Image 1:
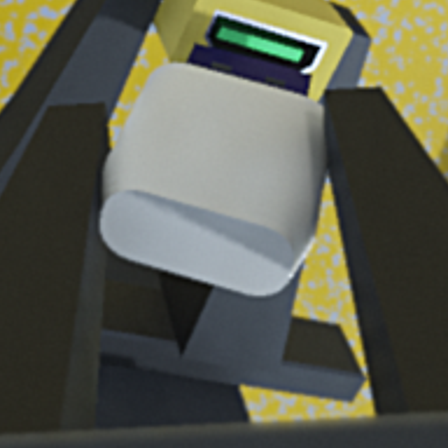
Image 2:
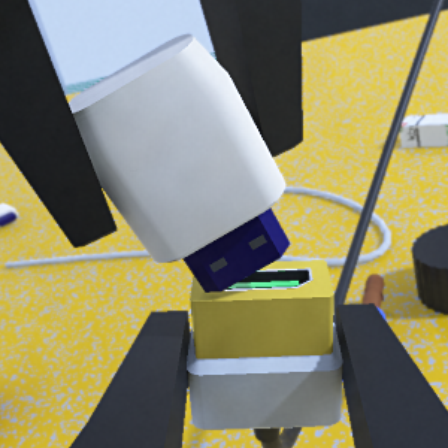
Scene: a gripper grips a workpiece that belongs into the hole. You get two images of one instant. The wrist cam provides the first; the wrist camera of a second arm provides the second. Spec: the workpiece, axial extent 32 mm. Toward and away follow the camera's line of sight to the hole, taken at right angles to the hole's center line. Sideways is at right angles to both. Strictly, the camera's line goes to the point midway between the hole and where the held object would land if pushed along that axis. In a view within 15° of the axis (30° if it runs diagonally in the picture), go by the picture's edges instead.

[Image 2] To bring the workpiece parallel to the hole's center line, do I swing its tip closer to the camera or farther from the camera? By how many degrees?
closer, 8°
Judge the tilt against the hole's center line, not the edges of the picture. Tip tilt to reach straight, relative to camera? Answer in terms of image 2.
8° toward the camera.
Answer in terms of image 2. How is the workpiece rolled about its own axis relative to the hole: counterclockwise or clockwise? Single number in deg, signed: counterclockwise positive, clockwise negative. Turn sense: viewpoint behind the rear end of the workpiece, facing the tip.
+13
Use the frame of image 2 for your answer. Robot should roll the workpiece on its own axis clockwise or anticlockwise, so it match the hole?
clockwise
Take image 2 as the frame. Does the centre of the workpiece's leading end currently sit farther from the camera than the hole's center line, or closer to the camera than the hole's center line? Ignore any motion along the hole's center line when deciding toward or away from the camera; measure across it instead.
closer
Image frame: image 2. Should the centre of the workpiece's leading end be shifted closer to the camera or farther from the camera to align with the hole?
farther
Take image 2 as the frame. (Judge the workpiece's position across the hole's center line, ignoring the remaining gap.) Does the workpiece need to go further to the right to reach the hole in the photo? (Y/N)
Y
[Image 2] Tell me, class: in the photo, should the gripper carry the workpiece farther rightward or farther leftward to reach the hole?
It should carry it farther rightward.
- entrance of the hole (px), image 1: [262, 47]
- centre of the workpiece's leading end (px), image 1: [249, 74]
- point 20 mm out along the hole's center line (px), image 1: [319, 141]
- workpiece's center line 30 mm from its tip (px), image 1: [200, 228]
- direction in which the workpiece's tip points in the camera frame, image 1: [0.20, -0.38, 0.90]
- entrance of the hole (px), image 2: [261, 279]
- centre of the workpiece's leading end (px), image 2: [247, 267]
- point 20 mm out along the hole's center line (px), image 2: [255, 151]
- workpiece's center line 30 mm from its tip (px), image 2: [137, 88]
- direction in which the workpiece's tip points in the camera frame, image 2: [0.44, 0.73, 0.52]
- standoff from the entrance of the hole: 3.4 mm
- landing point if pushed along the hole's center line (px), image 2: [248, 288]
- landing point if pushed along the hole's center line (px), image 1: [241, 59]
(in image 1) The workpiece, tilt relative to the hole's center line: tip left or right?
right
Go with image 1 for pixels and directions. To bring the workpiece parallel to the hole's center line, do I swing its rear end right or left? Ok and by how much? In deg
right, 20°
